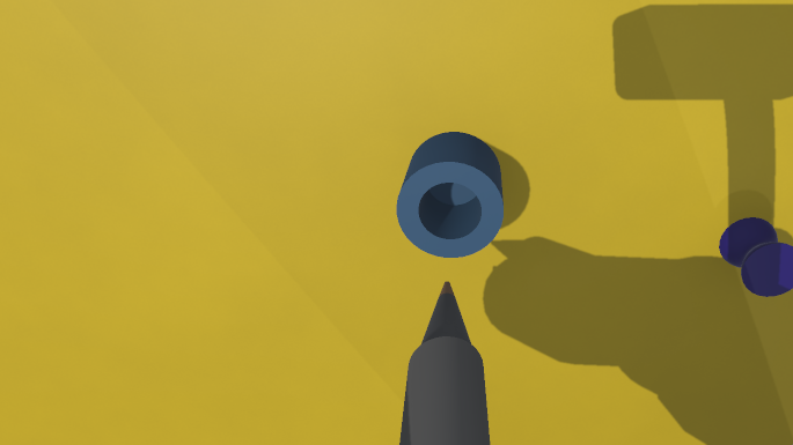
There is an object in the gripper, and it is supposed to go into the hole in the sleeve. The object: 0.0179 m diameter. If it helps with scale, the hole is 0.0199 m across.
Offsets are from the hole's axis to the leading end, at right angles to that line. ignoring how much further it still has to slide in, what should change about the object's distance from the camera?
make it closer

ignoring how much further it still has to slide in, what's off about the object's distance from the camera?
it's too far

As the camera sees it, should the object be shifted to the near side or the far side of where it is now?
the near side

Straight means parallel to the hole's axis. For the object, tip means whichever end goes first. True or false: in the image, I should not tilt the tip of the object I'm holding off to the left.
True

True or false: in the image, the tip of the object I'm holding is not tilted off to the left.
False

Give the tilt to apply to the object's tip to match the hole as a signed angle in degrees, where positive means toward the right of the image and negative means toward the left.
+3°

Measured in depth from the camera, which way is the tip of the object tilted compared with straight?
Away from the camera
